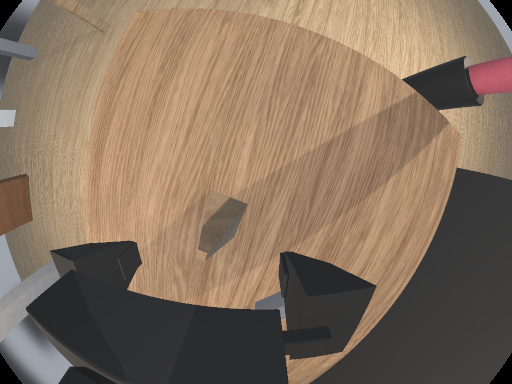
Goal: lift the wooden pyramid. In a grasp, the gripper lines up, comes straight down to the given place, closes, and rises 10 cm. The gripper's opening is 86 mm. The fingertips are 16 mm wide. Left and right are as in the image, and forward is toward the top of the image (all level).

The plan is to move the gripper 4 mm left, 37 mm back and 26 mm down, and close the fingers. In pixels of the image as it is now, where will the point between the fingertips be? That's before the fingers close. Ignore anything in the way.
(212, 282)

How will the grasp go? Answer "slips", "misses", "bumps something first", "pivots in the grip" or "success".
misses
